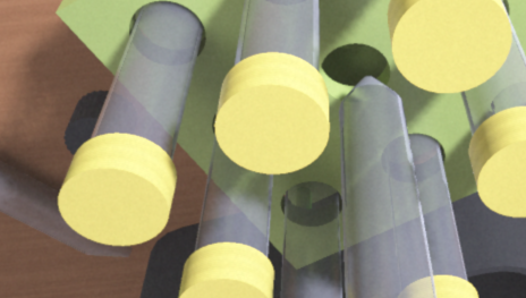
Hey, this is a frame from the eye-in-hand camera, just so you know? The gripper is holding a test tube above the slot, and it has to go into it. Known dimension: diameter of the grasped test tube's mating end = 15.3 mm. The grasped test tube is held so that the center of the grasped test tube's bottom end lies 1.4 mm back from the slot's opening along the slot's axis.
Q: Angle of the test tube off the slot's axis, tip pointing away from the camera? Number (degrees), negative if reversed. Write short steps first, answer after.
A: If it were straight, the test tube would be seen about 34° from end-on
It's seen about 30° from end-on
Its rear end leans 34 - 30 = 4° nearer to the camera, so its tip points further from the camera
So: 4
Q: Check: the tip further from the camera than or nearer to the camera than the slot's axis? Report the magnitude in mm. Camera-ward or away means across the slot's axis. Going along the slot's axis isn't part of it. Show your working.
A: Tip at (368,82), slot at (355,73)
Gap along the axis ≈ 1.4 mm
Pushed straight in, it lands at (368,79)
Its miss has a component of 7.1 px further from the camera
Scale that way ≈ 3.34 px/mm
Offset = 7.1 / 3.34 = 2.1 mm
So: further, 2.1 mm
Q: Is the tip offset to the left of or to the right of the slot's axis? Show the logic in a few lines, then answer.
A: Tip at (368,82), slot at (355,73)
Gap along the axis ≈ 1.4 mm
Pushed straight in, it lands at (368,79)
Its miss has a component of 12.5 px to the right
Scale that way ≈ 4.01 px/mm
Offset = 12.5 / 4.01 = 3.1 mm
So: right
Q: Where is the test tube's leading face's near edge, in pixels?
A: (367,76)
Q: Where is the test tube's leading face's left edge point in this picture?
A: (360,83)
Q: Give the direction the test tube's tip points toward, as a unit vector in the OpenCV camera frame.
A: [-0.07, -0.55, 0.83]
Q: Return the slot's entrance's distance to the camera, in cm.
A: 18.7 cm
